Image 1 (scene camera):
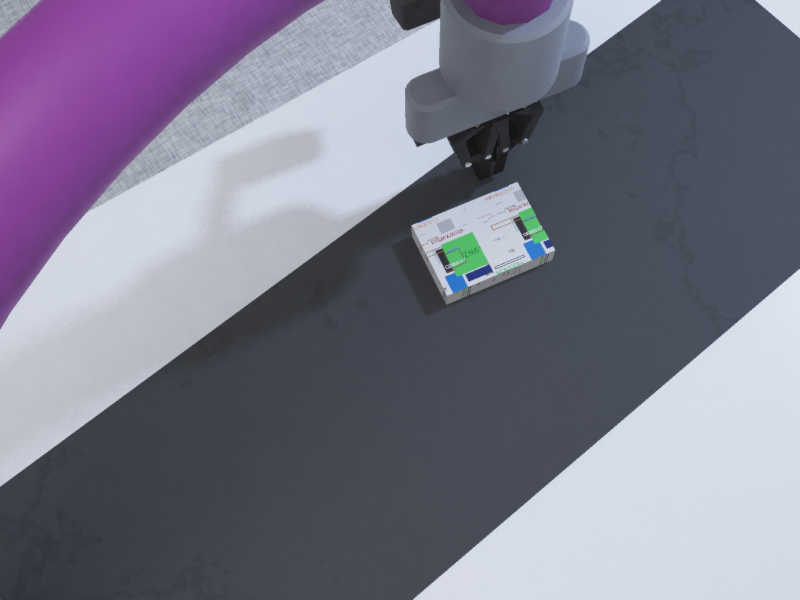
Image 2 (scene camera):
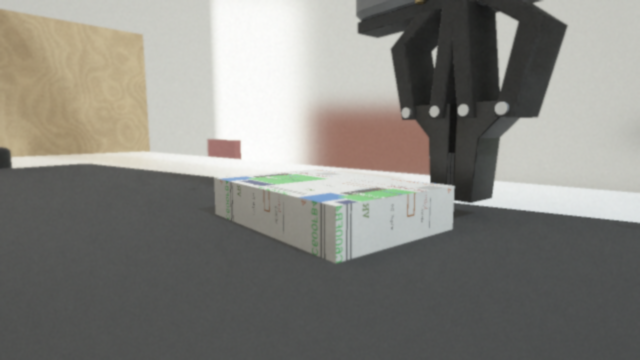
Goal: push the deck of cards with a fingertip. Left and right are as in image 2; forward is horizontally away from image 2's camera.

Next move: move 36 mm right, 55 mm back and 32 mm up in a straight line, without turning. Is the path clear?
Yes
